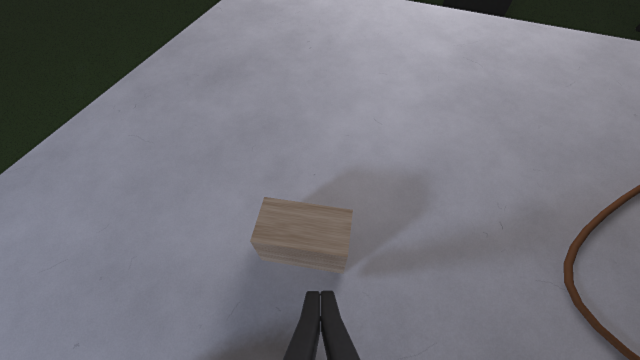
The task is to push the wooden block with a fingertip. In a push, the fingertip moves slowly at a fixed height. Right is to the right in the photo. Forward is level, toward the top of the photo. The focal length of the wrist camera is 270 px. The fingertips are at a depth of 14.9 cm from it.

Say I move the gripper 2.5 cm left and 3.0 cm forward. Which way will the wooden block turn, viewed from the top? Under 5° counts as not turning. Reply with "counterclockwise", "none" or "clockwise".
clockwise
